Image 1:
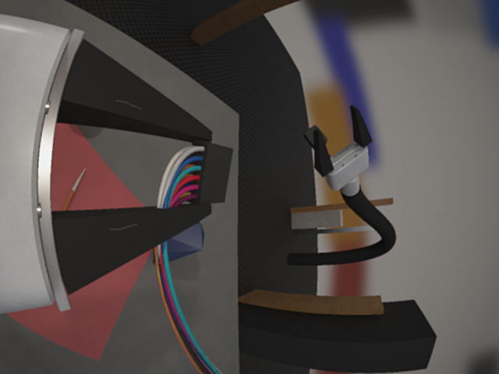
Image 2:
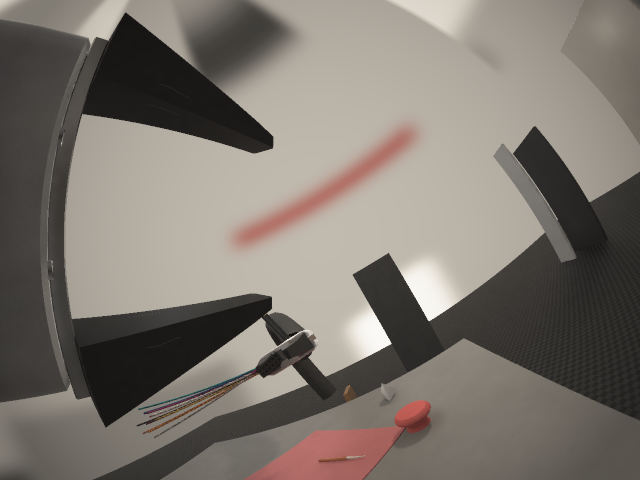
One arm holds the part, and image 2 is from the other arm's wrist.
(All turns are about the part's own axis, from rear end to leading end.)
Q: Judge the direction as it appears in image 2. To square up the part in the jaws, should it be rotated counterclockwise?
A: no
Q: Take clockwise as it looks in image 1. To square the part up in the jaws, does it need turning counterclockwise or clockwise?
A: counterclockwise
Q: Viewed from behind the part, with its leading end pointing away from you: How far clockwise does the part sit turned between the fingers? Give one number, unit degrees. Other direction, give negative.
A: 11.3
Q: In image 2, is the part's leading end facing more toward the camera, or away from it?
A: toward
